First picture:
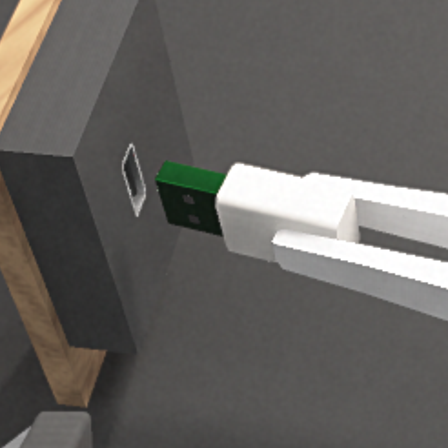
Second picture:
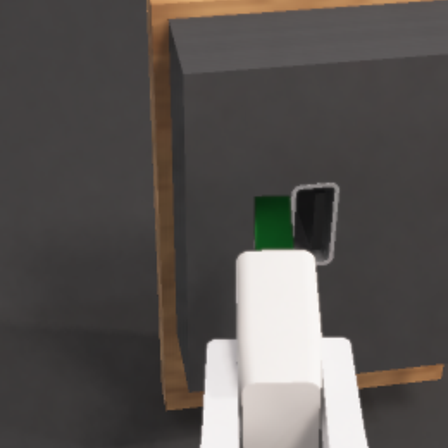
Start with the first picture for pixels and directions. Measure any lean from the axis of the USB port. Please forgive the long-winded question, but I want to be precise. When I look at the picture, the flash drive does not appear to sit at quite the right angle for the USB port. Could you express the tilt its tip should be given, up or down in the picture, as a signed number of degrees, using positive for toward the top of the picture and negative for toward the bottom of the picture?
-7.1°
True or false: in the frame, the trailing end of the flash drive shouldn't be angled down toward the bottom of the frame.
True
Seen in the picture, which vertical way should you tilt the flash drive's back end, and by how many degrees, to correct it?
Up, 7.1°
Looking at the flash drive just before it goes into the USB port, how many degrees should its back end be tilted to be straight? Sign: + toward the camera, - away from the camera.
-6.2°
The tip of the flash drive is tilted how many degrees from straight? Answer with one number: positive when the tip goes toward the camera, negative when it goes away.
-6.2°
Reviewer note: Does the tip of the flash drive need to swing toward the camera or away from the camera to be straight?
The tip needs to swing 6.2° toward the camera.
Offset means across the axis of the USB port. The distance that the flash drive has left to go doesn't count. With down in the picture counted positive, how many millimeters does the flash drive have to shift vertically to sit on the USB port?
-1.5 mm
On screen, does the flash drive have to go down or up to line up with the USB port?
Up
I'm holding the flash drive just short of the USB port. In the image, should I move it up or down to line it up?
up
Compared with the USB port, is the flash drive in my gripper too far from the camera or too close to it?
It's too close to the camera.
